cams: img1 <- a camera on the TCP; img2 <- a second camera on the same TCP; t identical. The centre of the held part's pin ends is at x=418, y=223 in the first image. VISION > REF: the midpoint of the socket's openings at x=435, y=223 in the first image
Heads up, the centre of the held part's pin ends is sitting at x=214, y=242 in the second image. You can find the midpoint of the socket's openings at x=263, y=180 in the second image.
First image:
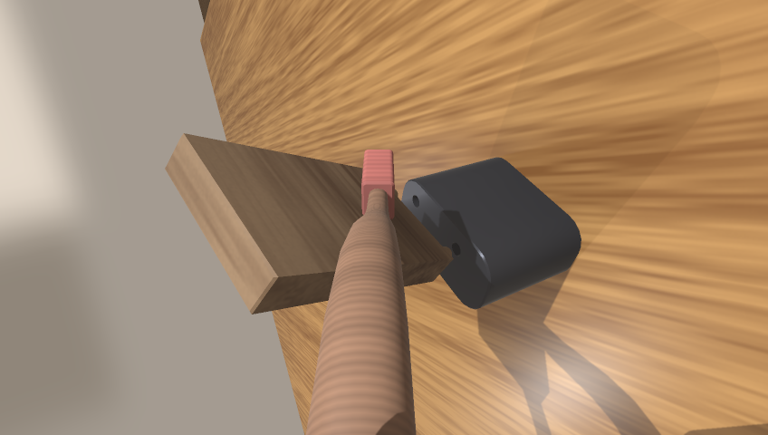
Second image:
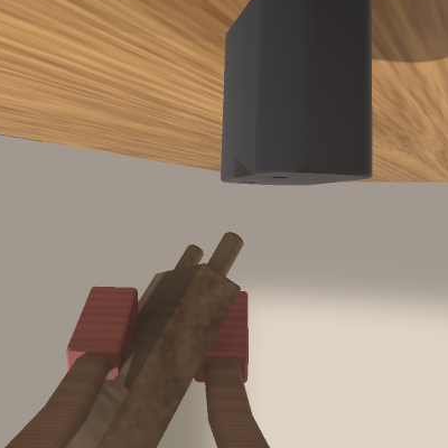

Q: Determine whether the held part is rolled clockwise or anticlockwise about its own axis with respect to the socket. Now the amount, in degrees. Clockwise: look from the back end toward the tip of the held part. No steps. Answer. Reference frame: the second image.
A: 5° clockwise
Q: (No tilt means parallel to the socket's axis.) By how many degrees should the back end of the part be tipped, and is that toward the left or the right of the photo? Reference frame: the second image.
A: 27°, toward the right.
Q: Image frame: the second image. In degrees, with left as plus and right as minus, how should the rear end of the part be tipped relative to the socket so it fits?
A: -27°
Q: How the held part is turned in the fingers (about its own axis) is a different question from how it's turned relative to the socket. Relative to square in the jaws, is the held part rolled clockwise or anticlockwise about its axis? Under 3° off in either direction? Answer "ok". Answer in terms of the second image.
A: clockwise
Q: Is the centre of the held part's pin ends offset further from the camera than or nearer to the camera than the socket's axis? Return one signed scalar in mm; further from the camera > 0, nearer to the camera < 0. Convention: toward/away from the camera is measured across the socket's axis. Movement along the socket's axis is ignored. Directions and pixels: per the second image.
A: -11
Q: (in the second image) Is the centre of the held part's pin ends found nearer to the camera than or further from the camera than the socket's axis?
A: nearer
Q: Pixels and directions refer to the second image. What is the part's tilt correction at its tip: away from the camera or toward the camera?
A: The tip needs 21° toward the camera.
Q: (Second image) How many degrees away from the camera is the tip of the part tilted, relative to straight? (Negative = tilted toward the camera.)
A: 21°
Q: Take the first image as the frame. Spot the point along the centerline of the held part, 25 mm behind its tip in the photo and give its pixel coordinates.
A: x=365, y=221
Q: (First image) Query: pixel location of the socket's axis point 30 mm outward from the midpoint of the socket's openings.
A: x=351, y=250
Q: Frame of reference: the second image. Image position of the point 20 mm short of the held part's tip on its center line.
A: x=163, y=331
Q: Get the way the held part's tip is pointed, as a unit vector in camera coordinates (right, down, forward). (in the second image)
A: [0.48, -0.76, 0.44]
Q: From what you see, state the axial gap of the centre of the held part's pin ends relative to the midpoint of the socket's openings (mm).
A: 14
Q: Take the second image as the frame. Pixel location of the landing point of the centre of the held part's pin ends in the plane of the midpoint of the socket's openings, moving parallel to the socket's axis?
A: x=217, y=175
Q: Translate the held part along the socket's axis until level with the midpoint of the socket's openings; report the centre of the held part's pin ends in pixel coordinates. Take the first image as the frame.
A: x=458, y=211
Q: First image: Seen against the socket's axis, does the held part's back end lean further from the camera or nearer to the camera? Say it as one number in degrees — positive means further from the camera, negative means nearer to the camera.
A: -32
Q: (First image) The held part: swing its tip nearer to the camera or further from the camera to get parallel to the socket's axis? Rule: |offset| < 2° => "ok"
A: nearer
